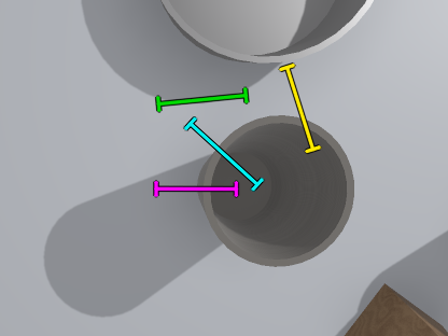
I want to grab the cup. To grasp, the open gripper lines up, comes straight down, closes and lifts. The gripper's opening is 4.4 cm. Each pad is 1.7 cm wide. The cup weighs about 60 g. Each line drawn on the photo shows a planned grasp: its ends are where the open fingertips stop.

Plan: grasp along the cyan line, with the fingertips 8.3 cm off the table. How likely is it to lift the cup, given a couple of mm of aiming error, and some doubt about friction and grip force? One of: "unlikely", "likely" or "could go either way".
likely
